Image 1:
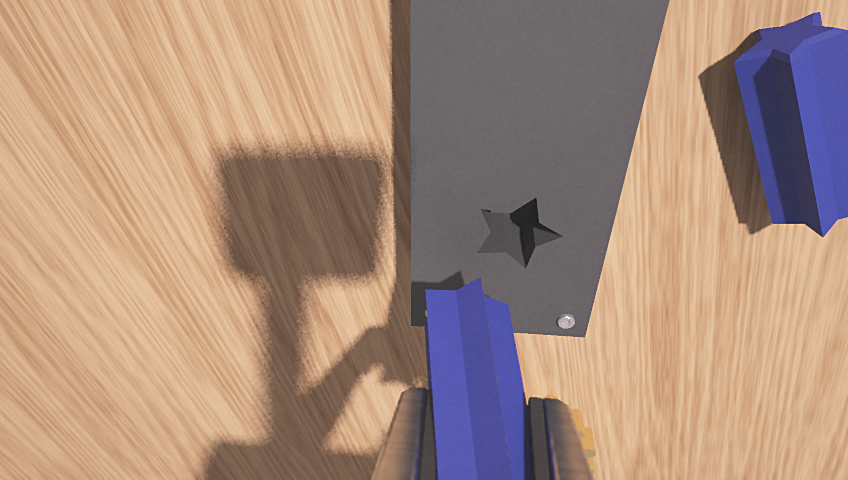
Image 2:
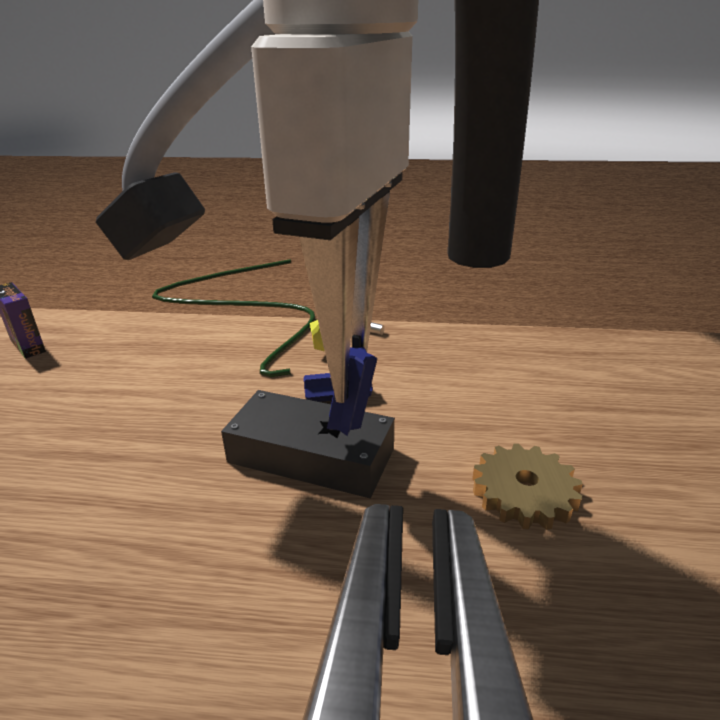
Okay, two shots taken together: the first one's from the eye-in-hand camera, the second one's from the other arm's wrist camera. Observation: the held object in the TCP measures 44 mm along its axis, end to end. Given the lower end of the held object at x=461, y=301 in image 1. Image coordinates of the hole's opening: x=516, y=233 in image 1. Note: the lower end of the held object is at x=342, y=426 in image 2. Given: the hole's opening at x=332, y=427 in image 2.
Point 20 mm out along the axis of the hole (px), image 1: x=520, y=296
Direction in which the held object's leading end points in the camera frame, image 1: [-0.05, -0.73, 0.68]
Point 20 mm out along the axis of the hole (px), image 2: x=331, y=398
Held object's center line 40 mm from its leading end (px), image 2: x=357, y=360
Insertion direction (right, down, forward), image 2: [0.01, 0.85, 0.52]
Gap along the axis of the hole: 11.6 mm
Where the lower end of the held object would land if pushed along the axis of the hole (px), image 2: x=342, y=443
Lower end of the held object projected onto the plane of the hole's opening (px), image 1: x=463, y=267
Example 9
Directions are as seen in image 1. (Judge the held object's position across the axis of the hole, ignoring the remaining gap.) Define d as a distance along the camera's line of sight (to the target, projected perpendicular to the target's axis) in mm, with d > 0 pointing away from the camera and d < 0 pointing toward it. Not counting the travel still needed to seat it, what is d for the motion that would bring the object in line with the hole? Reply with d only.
-9.2
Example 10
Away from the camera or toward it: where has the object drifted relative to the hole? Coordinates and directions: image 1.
Away from it
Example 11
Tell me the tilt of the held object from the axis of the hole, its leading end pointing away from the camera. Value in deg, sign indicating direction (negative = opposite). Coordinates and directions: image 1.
-11
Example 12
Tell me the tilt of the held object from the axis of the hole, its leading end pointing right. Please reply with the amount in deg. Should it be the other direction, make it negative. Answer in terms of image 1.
-7
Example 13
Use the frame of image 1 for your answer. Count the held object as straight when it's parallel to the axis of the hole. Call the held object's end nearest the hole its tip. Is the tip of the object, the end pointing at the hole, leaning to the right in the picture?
No
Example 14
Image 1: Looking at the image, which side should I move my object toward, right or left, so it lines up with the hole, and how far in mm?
Right, 11.7 mm
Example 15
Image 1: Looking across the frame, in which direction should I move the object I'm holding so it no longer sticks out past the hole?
To the right.
